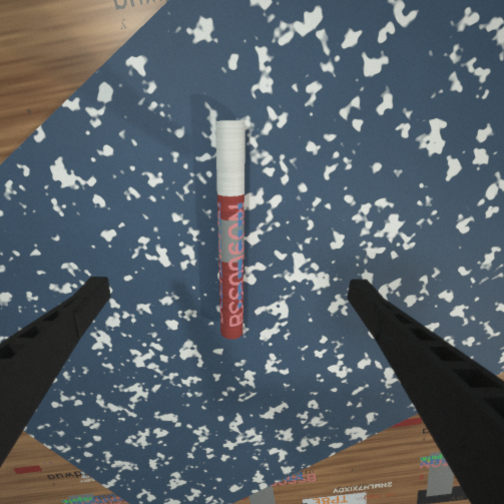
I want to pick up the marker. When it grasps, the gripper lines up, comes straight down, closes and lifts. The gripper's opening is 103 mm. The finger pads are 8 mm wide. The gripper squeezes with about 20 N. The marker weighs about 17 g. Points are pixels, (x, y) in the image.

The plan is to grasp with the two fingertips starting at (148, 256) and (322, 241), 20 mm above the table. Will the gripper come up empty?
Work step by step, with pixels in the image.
Way in: clear.
Between the pads: nothing. They close 4 mm short of it.
Answer: Yes
